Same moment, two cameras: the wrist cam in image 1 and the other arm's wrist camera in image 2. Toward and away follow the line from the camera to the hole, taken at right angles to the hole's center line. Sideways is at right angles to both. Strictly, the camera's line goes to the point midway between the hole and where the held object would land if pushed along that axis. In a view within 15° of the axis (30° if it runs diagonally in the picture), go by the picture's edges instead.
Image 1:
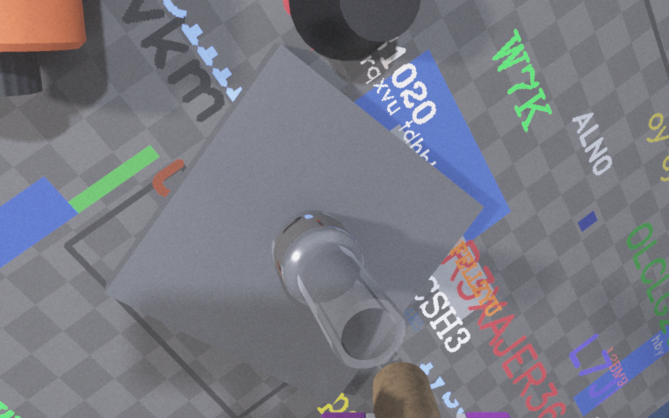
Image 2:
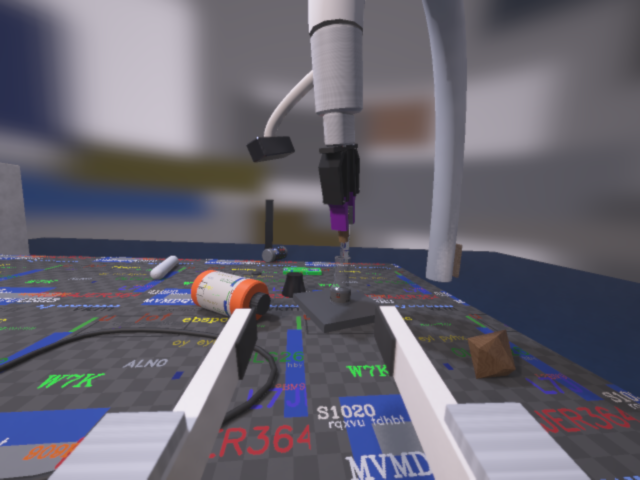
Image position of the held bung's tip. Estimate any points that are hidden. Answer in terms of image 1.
(400, 386)
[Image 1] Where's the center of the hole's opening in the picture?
(369, 334)
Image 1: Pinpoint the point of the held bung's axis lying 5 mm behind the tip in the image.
(403, 399)
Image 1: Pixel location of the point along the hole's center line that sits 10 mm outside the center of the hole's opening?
(382, 353)
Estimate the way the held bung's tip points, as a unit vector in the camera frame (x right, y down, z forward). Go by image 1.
[0.00, -0.33, 0.94]
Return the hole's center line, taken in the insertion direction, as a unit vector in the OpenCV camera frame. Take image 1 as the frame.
[-0.29, -0.31, 0.91]
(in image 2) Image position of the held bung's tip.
(343, 240)
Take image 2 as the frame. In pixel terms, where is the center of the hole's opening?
(342, 257)
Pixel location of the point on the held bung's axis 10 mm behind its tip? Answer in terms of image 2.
(343, 234)
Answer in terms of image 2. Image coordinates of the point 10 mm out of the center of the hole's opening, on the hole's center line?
(343, 250)
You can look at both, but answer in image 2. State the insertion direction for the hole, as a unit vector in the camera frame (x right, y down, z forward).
[-0.05, 0.99, 0.13]
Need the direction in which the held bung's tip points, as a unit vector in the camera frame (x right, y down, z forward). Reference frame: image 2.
[0.07, 0.92, 0.38]
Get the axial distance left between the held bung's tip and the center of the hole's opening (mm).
24
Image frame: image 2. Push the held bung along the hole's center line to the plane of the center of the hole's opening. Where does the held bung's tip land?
(342, 257)
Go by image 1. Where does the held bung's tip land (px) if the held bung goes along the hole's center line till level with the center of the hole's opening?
(366, 335)
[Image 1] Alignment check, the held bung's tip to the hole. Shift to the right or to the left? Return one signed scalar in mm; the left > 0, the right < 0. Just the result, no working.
-1
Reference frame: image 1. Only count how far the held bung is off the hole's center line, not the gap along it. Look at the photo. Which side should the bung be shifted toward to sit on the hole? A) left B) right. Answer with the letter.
B
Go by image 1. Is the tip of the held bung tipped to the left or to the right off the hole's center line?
Right
